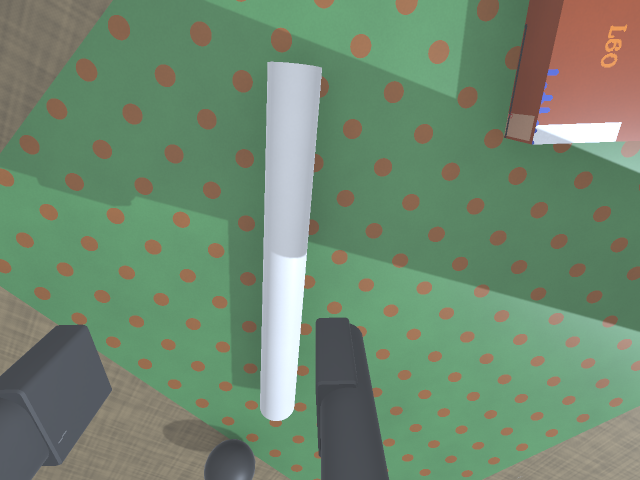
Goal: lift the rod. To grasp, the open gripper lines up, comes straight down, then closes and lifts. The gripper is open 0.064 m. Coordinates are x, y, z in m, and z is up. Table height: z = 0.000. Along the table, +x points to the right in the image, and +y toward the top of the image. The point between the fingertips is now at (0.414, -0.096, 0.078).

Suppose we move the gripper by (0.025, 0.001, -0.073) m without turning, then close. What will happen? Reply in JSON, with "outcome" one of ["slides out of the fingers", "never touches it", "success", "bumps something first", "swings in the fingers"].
{"outcome": "success"}

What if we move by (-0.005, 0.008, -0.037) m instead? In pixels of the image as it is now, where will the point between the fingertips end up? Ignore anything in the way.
(221, 269)

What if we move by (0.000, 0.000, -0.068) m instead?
(251, 253)

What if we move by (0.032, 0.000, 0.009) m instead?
(315, 378)

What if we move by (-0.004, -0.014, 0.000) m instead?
(202, 390)
